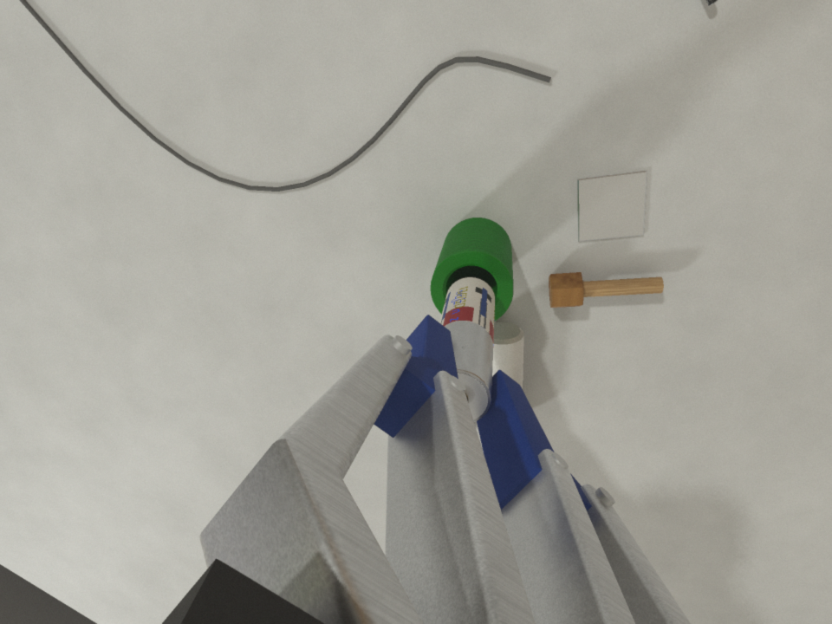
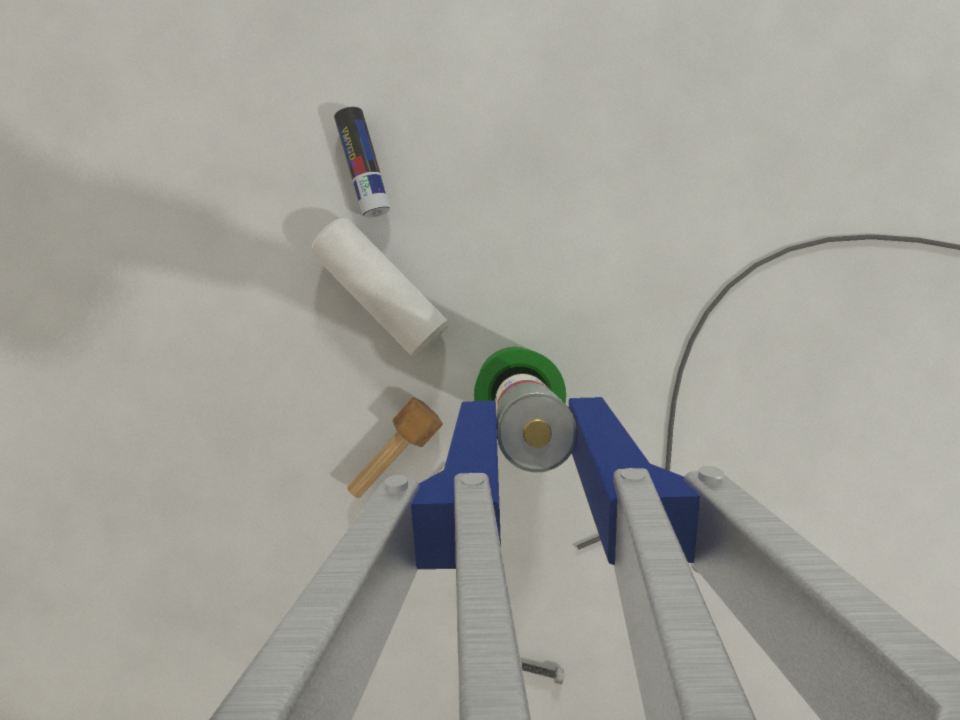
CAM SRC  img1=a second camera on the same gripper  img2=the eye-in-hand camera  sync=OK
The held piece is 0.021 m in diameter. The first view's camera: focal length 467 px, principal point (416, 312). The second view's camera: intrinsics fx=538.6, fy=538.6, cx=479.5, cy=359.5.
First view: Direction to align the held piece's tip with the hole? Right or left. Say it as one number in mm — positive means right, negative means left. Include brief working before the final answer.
Tip at (470, 299), hole at (471, 290)
Gap along the axis ≈ 10.9 mm
Pushed straight in, it lands at (472, 288)
Its miss has a component of 0.4 px right
Scale that way ≈ 2.2 px/mm
Offset = 0.4 / 2.2 = 0.2 mm
Answer: -0.2
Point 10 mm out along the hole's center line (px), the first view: (469, 300)
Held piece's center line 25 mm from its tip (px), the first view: (466, 327)
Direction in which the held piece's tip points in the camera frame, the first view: [0.16, -0.45, 0.88]
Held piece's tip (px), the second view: (522, 400)
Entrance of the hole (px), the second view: (520, 395)
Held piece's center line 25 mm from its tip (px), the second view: (526, 409)
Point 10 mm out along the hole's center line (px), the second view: (521, 398)
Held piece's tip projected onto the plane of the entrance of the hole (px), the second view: (521, 397)
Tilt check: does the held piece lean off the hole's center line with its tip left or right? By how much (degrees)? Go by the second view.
0 degrees
